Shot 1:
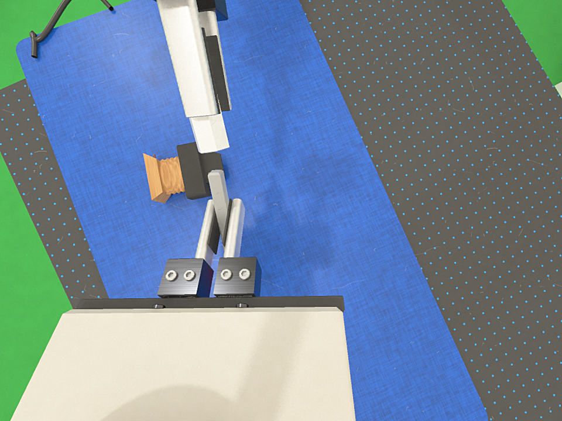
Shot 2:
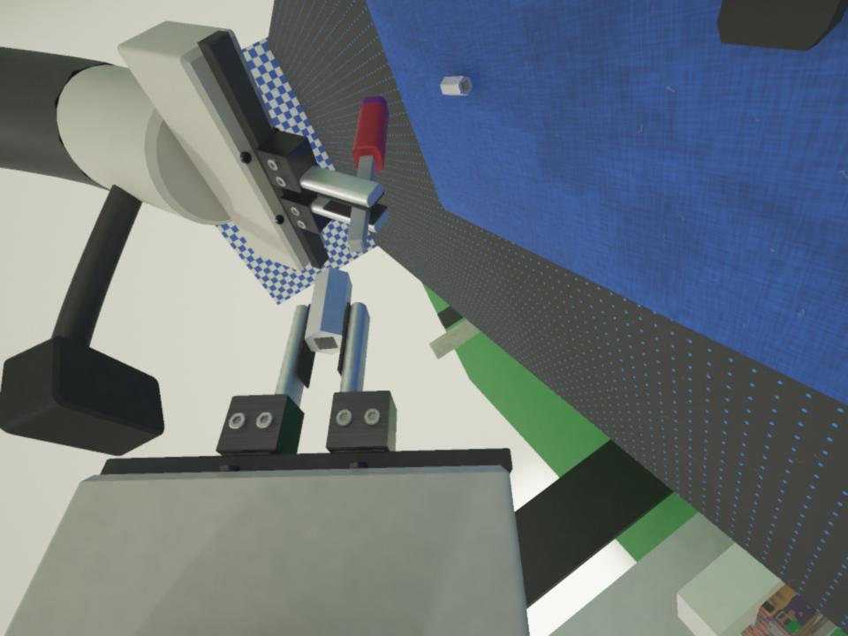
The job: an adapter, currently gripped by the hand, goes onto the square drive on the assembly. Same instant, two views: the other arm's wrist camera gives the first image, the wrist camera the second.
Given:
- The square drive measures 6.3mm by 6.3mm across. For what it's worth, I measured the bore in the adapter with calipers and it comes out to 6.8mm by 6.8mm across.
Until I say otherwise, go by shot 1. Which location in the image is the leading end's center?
(214, 150)
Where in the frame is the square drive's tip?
(215, 171)
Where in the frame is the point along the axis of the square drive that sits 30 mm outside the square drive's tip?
(202, 104)
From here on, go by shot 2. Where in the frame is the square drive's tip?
(356, 247)
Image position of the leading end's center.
(334, 279)
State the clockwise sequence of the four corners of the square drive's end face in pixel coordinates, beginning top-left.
(347, 243), (361, 242), (364, 252), (351, 253)
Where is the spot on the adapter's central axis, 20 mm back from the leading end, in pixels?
(329, 319)
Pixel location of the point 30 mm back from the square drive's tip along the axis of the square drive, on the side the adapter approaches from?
(347, 310)
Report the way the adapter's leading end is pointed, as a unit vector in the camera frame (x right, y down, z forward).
[-0.06, -0.78, 0.62]
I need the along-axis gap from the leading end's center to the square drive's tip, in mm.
12.0
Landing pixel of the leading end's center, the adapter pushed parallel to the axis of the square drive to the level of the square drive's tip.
(338, 257)
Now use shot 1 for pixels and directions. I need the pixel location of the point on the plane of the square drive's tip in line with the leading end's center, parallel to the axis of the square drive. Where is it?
(219, 176)
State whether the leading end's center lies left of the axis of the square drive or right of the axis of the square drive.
right
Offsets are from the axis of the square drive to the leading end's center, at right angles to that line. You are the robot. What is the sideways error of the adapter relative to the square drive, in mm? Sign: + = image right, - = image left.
+1.3 mm
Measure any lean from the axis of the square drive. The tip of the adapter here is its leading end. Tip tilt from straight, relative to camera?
5° toward the camera.
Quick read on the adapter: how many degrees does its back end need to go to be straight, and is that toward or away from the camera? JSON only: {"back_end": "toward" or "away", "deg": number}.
{"back_end": "toward", "deg": 5}
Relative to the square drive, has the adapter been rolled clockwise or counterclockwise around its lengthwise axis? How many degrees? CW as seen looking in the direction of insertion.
1 degree clockwise
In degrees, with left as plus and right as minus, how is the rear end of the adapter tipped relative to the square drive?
+4°
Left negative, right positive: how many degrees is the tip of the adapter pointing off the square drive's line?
4°
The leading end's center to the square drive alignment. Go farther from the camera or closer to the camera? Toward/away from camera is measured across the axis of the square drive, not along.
farther
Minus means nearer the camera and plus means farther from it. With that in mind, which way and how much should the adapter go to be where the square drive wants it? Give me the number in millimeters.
+9.4 mm
